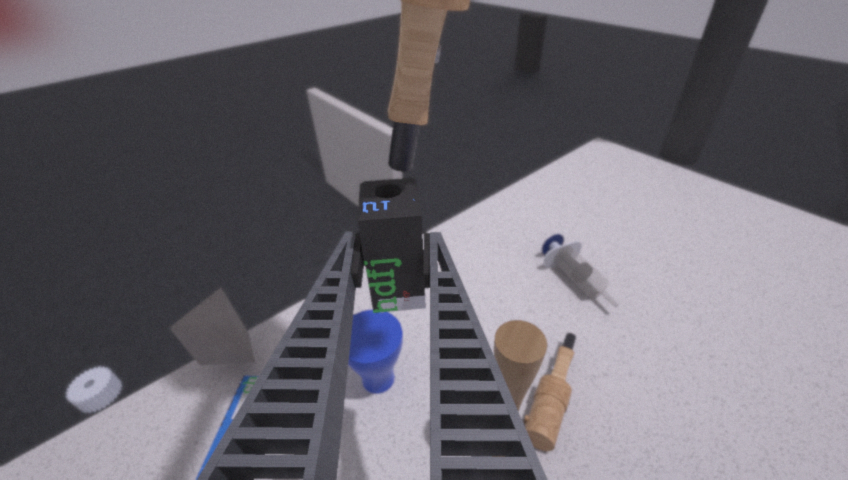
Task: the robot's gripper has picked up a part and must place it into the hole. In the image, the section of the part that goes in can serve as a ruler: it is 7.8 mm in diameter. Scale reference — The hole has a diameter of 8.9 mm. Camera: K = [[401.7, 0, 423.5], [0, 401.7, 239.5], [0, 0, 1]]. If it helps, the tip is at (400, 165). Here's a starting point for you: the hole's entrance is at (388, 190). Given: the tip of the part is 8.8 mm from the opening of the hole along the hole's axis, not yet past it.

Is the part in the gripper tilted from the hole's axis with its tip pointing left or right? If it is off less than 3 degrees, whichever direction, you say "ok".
Left
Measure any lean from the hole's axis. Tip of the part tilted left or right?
Left
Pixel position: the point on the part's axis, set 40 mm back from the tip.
(420, 25)
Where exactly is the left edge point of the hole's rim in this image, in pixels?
(374, 191)
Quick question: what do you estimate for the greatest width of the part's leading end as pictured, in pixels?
25 px
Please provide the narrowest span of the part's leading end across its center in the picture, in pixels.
12 px
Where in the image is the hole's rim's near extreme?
(388, 197)
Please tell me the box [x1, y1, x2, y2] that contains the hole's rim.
[374, 183, 401, 197]
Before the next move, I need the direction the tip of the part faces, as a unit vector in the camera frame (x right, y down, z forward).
[-0.17, 0.76, 0.62]
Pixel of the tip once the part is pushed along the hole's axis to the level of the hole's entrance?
(402, 189)
